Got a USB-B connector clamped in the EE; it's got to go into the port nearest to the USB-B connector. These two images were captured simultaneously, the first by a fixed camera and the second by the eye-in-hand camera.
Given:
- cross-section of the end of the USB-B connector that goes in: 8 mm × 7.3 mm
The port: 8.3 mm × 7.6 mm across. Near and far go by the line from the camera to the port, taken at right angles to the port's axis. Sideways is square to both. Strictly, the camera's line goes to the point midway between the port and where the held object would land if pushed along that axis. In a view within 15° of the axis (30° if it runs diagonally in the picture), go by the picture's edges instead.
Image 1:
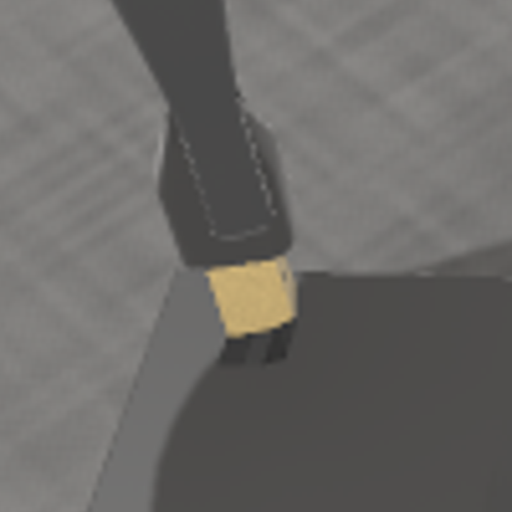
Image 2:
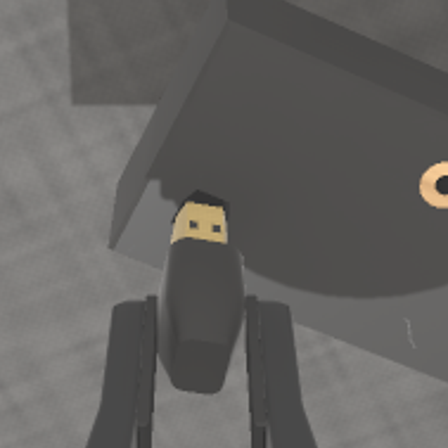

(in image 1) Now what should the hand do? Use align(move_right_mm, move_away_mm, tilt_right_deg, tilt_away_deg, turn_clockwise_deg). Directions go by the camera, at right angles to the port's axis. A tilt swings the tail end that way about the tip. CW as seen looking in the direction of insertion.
align(-1.4, -0.4, 0, 0, 14)
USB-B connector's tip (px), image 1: x=261, y=306
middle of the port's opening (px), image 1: x=258, y=339
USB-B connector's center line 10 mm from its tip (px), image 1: x=242, y=245
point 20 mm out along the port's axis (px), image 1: x=219, y=216
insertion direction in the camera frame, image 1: [0.10, 0.74, 0.67]
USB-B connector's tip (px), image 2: x=200, y=223
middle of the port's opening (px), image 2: x=203, y=214
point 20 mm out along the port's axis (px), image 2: x=203, y=301
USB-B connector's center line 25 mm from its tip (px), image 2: x=200, y=342
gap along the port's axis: 4.3 mm
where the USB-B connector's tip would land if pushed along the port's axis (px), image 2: x=200, y=207
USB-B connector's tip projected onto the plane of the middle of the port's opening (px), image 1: x=270, y=332
